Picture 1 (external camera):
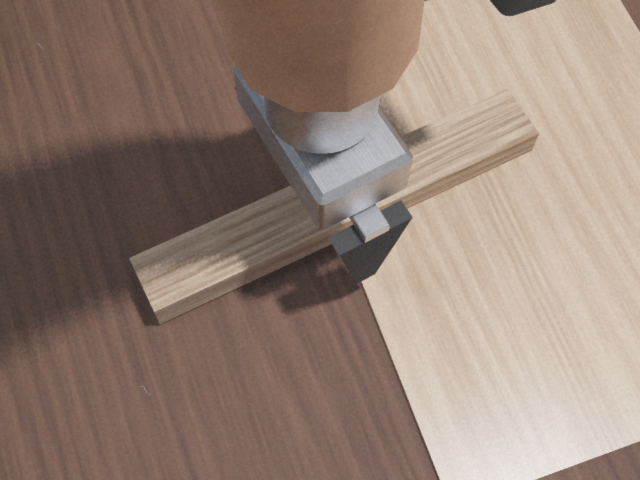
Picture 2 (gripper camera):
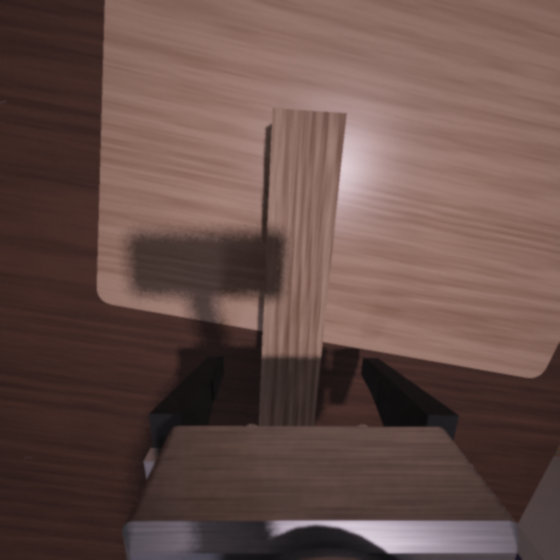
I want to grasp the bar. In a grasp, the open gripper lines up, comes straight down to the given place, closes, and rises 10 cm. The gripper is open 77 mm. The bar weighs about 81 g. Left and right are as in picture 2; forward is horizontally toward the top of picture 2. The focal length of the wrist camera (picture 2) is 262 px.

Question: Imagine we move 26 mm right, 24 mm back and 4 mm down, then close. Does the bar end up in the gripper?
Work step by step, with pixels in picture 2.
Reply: Open fingertips: (270, 395) and (398, 396)
Their height above the table: 12 mm
Way in: a finger hits the bar at (269, 409).
Answer: No

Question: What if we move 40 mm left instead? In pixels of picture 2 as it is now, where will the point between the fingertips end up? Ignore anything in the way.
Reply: (221, 365)

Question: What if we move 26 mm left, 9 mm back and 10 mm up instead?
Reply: (245, 392)

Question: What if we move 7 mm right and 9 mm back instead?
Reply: (305, 378)
